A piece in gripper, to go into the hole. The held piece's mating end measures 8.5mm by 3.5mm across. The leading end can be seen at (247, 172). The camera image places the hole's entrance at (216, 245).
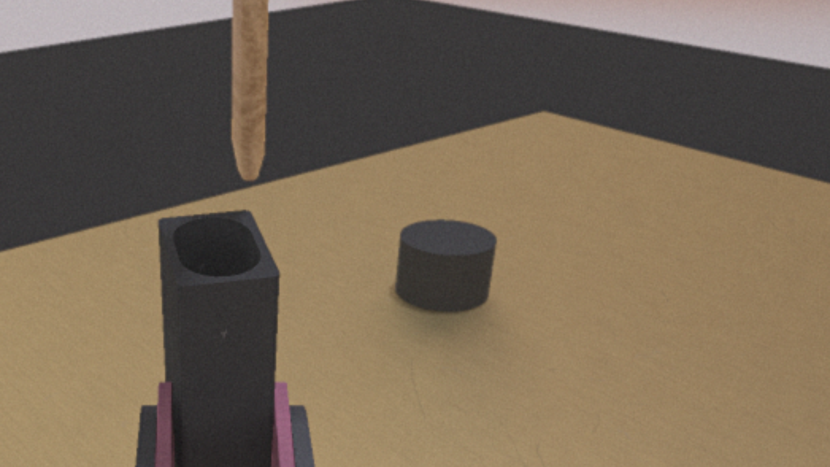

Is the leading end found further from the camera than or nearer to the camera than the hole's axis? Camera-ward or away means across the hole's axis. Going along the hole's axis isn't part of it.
Further
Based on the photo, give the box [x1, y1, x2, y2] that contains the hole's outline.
[172, 217, 261, 276]
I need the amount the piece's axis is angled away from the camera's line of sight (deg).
65°
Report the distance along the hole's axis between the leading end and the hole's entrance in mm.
1 mm
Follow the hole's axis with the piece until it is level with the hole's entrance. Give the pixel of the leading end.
(247, 181)
